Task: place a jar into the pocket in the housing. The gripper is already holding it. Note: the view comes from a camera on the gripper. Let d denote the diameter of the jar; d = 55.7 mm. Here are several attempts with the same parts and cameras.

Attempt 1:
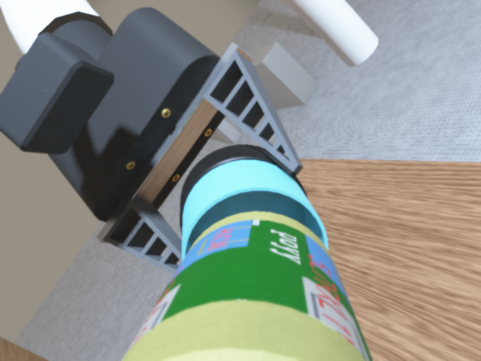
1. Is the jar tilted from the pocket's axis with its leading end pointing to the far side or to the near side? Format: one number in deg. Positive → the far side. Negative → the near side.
+13
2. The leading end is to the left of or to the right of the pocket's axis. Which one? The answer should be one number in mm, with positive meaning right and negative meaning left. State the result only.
-2.2
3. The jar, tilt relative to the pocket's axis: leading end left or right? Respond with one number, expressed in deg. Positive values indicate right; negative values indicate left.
+7
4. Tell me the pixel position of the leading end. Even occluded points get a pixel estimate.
(258, 287)
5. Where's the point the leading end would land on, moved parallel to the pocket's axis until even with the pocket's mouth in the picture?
(246, 242)

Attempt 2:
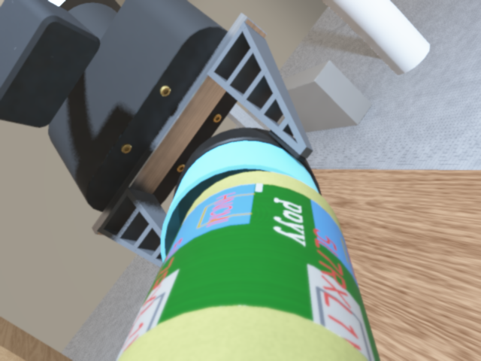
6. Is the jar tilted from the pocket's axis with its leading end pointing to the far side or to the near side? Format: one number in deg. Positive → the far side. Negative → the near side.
-1
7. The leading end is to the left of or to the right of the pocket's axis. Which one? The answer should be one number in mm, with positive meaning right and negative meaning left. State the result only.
+4.8
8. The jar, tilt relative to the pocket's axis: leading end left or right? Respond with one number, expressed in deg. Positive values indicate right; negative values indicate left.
+4
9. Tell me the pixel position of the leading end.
(261, 246)
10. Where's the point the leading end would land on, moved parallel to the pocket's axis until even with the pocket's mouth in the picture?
(260, 237)

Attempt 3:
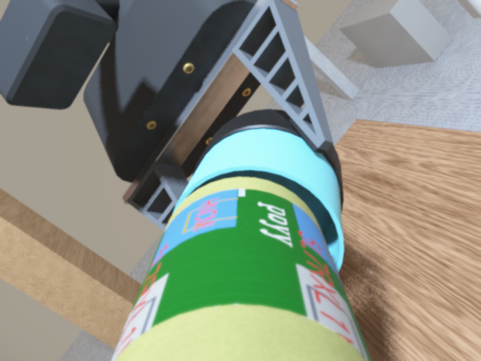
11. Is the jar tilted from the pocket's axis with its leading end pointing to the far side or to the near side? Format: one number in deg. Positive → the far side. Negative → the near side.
+10
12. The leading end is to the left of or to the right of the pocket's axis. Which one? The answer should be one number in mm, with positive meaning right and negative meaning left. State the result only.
-3.3
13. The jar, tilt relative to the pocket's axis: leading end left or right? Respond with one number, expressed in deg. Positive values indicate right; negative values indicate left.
-6
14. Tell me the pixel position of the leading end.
(243, 252)
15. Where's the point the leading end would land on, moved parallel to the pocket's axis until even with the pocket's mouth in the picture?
(245, 242)

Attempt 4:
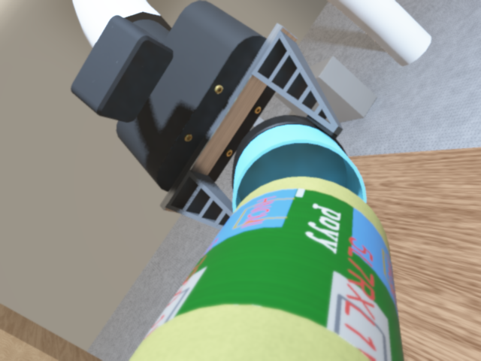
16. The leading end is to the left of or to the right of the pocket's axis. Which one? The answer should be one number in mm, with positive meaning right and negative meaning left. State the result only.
-3.4
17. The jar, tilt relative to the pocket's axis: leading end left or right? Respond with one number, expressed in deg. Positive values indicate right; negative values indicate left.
+13
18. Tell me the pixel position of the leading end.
(304, 253)
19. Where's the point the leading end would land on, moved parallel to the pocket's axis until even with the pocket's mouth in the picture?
(288, 193)

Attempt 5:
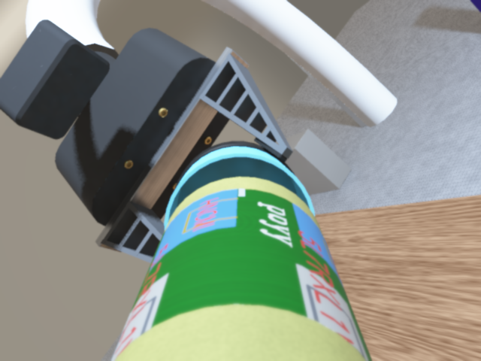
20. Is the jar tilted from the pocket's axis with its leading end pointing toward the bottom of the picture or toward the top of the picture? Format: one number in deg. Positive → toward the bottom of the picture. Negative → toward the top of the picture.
-9
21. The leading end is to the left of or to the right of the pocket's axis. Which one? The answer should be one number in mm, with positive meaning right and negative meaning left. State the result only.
-0.1
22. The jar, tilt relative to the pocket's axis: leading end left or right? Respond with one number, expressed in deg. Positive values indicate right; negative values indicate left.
+2
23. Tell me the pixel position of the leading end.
(243, 252)
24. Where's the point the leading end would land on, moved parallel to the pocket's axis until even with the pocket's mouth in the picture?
(240, 228)
